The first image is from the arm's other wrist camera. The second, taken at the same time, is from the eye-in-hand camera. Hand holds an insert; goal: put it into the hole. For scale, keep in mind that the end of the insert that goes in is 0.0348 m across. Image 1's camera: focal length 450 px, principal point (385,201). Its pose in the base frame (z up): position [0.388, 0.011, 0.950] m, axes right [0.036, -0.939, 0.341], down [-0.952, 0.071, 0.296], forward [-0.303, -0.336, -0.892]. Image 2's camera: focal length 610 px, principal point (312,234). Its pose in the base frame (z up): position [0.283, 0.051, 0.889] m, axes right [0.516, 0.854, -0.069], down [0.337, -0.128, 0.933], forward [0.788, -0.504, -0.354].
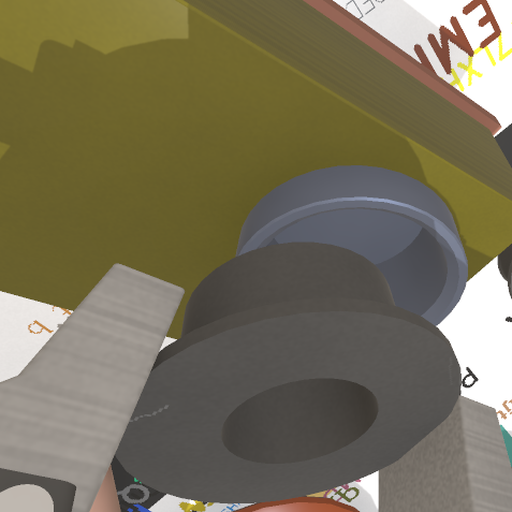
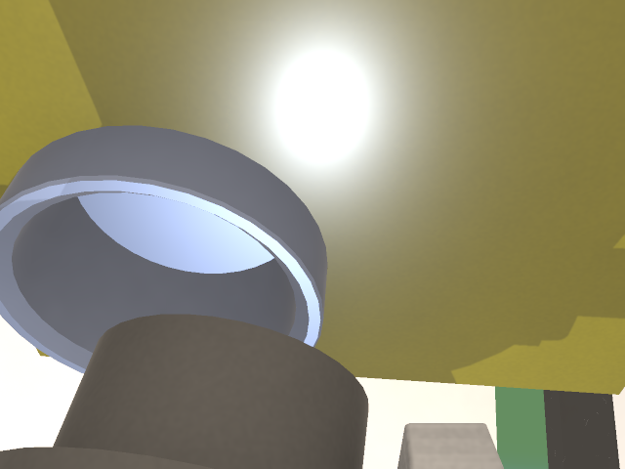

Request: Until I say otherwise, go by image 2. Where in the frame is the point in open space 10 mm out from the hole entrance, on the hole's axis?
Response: (132,370)
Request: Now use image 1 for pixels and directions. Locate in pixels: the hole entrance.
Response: (353,290)
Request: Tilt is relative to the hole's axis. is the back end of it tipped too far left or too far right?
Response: right
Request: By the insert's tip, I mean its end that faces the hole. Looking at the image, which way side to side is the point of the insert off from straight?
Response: Left
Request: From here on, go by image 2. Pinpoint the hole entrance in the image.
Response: (152,309)
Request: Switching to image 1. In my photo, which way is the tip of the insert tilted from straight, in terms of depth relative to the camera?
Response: Away from the camera
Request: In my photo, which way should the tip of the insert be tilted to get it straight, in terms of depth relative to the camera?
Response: Toward the camera
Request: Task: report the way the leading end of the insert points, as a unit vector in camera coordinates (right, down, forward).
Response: [-0.23, -0.59, 0.78]
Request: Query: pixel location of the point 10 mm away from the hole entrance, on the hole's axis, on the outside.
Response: (356,331)
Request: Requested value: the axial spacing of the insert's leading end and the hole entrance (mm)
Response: 12 mm
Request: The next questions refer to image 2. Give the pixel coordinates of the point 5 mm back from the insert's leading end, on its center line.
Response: (221,427)
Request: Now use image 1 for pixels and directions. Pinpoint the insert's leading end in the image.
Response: (293,318)
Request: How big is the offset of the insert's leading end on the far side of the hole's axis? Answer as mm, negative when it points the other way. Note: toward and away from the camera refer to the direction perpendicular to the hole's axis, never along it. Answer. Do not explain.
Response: -7
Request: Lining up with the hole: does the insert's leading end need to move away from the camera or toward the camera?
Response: Away
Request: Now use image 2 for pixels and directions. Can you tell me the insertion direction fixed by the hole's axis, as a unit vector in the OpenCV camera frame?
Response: [0.07, -0.71, 0.70]
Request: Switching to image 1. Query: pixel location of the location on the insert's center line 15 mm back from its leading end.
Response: (300,399)
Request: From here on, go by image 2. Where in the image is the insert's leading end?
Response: (231,389)
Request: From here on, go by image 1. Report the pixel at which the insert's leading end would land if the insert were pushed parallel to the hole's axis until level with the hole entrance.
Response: (296,268)
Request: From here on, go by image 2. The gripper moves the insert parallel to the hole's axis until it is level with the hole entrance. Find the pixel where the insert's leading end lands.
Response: (245,315)
